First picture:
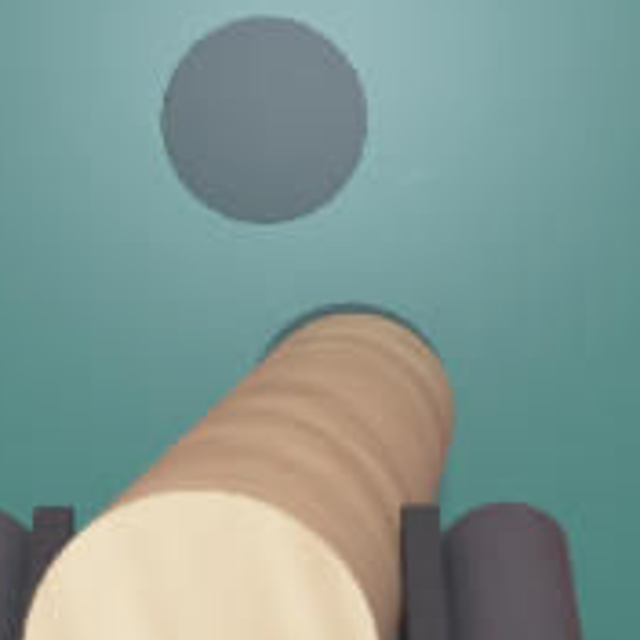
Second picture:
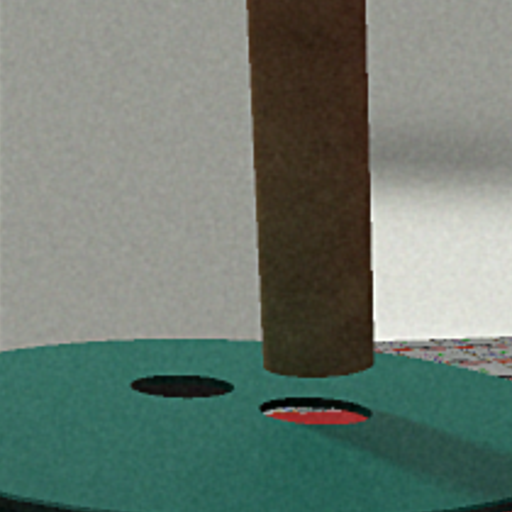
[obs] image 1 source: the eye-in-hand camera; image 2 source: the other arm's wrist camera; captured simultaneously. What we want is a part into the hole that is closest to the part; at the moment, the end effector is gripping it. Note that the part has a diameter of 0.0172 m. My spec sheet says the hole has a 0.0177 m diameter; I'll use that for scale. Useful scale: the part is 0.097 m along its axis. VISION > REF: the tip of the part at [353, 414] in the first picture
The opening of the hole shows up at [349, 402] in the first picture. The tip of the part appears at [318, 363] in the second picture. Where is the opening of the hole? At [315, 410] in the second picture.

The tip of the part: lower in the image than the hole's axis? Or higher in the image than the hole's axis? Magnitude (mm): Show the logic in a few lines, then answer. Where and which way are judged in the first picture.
Tip at [353, 414], hole at [349, 402]
Gap along the axis ≈ 7.4 mm
Pushed straight in, it lands at [351, 402]
Its miss has a component of 0.2 px up in the image
Scale that way ≈ 11.23 px/mm
Offset = 0.2 / 11.23 = 0.0 mm
=> 0.0 mm
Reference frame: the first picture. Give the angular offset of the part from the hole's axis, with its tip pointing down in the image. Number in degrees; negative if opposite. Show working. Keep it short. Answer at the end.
Tip at [353, 414]
50 mm back along its center line: [295, 509]
If it were straight, that would be at [367, 524]
The difference has a component of 13.8 px up in the image
At about 14.87 px/mm, that's 13.8 / 14.87 = 0.9 mm
Its tail end leans asin(0.9 / 50) = 1° that way, so its tip points down in the image
=> 1
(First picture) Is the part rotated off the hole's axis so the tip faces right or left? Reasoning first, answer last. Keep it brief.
Tip at [353, 414]
50 mm back along its center line: [295, 509]
If it were straight, that would be at [367, 524]
The difference has a component of 72.0 px left
At about 15.23 px/mm, that's 72.0 / 15.23 = 4.7 mm
Its tail end leans asin(4.7 / 50) = 5° that way, so its tip points right
=> right
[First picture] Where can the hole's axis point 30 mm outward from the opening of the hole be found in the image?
[355, 457]
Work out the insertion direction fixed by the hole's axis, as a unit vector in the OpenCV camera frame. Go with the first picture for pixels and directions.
[0.03, -0.21, 0.98]
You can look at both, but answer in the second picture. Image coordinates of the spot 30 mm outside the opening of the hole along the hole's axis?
[324, 217]
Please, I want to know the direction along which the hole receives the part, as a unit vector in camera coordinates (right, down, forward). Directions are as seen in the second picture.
[-0.03, 0.99, 0.16]
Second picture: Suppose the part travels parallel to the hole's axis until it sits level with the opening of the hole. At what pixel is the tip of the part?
[316, 410]
